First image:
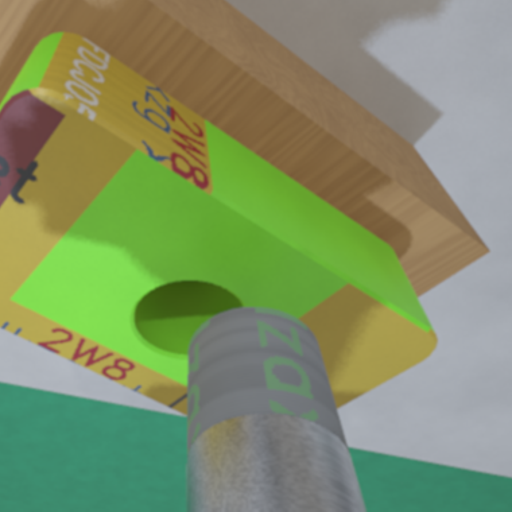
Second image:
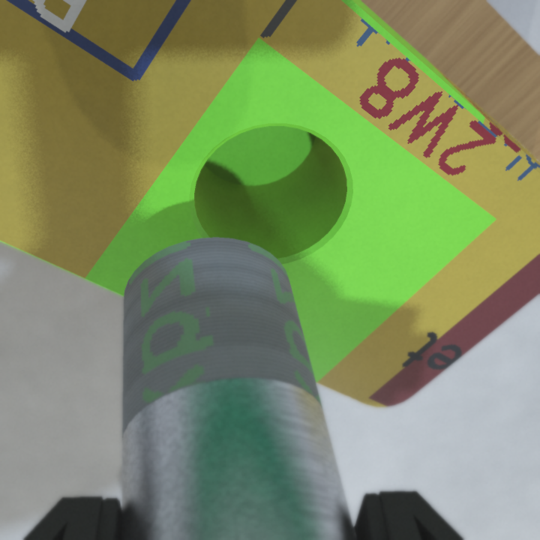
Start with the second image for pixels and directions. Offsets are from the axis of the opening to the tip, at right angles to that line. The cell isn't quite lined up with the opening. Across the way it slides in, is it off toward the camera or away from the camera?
away

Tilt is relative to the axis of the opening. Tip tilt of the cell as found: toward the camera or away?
As found, the tip is tilted 7° toward the camera.

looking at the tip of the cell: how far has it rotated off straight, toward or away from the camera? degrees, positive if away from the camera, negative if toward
-7°

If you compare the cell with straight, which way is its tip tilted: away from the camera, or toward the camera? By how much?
Toward the camera, 7 degrees

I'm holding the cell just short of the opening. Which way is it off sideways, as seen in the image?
Left.

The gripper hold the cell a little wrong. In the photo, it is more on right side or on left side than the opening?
Left side
